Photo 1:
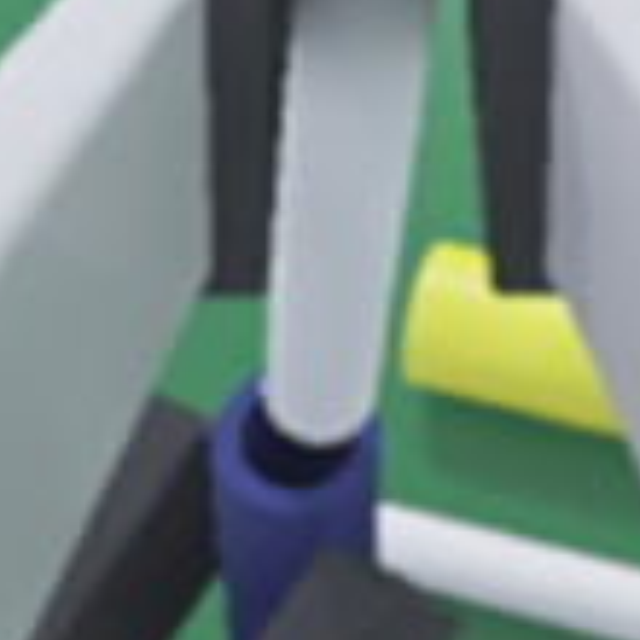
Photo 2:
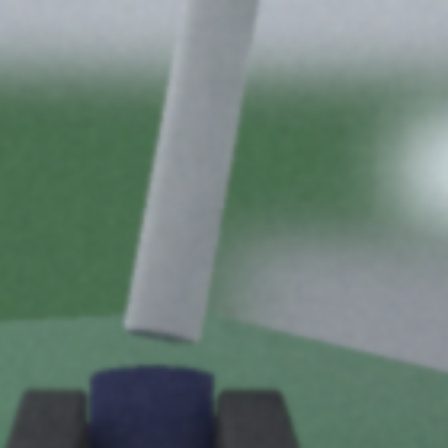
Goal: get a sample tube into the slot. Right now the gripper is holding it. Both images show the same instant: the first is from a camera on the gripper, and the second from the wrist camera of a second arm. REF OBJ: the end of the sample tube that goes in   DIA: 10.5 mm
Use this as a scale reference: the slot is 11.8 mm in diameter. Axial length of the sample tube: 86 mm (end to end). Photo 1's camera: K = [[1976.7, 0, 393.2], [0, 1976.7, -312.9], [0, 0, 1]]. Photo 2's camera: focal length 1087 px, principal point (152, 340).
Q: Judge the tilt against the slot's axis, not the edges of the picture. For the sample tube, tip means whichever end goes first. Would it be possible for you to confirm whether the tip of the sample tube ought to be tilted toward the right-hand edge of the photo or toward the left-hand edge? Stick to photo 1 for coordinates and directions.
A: It ought to be tilted toward the right-hand edge.

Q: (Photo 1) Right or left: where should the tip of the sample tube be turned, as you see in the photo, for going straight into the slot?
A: right

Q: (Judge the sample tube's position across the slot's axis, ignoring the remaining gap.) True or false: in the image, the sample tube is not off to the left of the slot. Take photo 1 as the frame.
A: True

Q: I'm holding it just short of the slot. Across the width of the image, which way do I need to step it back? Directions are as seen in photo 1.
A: To the left.

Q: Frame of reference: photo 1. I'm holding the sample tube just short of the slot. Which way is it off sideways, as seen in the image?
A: Right.

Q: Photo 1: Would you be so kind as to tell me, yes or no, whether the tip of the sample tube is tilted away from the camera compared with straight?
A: Yes

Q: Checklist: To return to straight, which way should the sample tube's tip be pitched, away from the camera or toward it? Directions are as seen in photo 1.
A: The tip should be pitched 11° toward the camera.

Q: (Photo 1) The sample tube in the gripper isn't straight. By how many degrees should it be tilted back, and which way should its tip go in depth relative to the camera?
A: 11°, tip toward the camera
